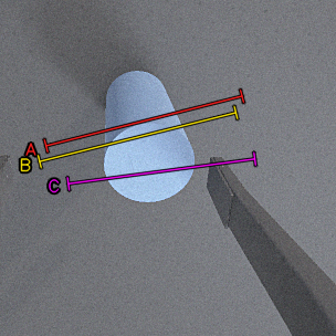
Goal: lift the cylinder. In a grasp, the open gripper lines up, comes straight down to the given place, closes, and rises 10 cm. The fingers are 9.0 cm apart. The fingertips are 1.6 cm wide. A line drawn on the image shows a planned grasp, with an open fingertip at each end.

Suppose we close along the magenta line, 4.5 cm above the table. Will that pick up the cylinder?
No.
